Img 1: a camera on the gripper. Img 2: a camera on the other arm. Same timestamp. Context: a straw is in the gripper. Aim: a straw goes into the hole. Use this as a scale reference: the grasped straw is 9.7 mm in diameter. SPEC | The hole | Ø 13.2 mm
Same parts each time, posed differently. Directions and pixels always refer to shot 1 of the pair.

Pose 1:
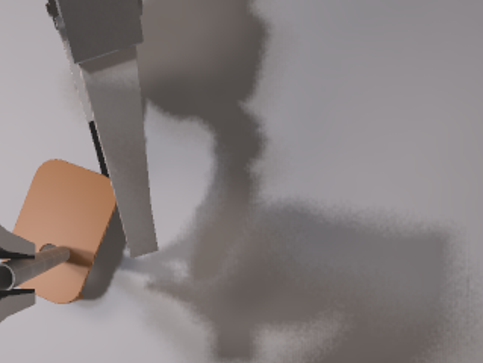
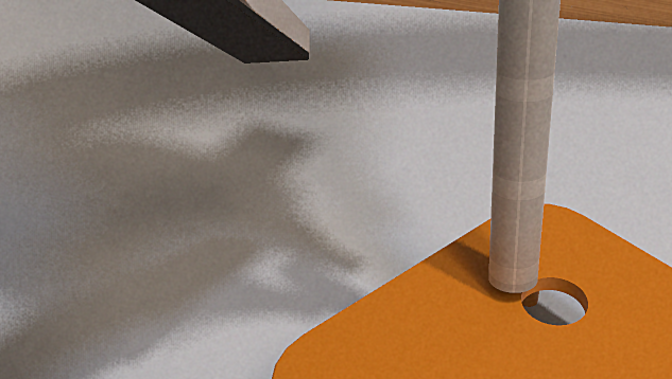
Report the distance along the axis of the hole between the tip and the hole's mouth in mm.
3 mm

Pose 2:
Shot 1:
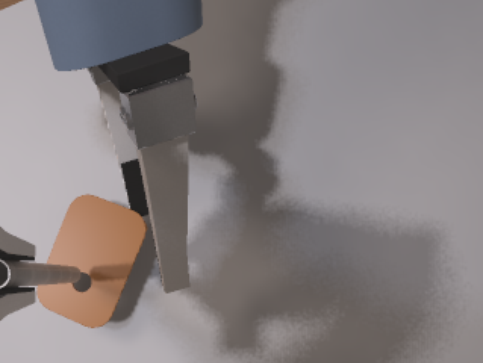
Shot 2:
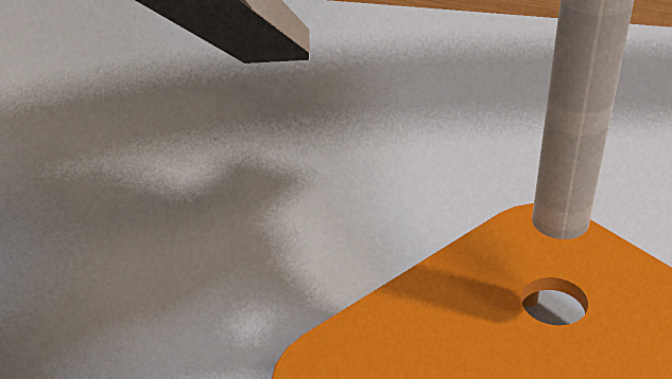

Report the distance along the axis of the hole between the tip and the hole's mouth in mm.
24 mm

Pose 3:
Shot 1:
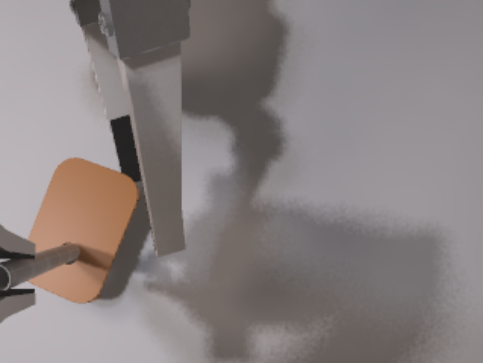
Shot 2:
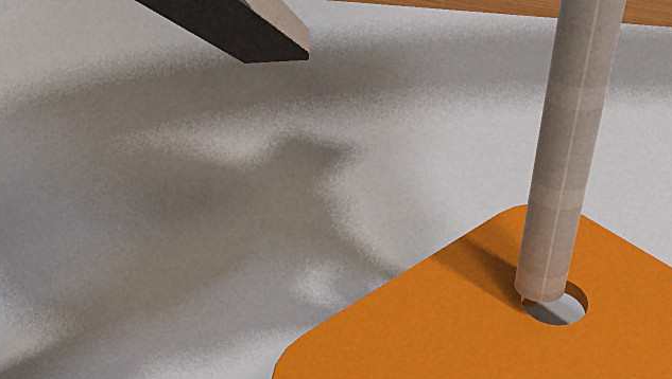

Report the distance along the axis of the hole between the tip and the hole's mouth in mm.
3 mm

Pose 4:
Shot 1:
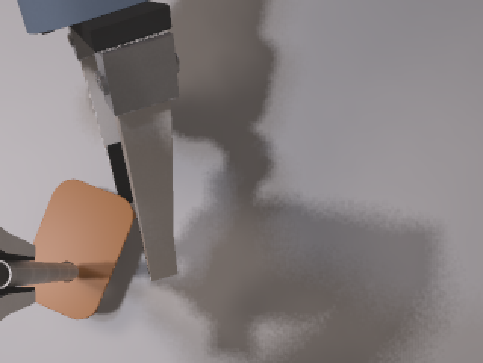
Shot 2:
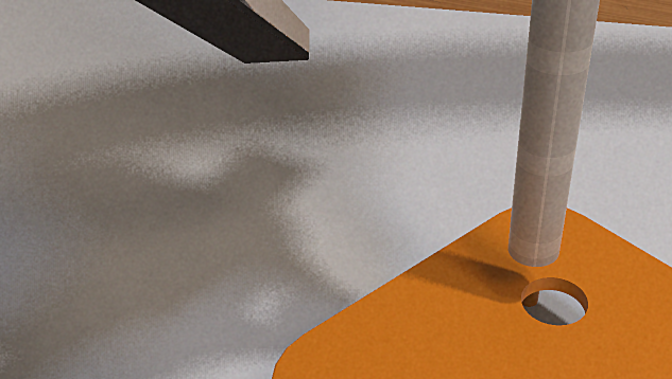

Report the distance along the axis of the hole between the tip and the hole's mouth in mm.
11 mm
